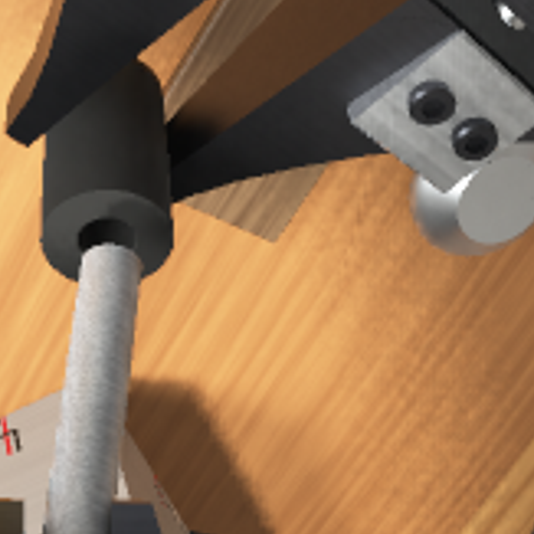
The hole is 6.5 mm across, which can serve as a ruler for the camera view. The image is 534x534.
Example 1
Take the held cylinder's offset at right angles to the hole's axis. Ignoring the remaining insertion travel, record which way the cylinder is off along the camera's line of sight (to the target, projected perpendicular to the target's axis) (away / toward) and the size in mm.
Toward, 5 mm
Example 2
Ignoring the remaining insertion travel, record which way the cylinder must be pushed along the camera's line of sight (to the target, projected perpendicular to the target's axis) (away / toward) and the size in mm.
Away, 5 mm
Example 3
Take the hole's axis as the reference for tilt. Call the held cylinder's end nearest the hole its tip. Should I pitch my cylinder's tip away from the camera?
Yes.
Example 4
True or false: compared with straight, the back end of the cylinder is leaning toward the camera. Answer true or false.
false
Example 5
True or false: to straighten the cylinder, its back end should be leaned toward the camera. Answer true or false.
true
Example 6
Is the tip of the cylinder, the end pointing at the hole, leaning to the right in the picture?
Yes
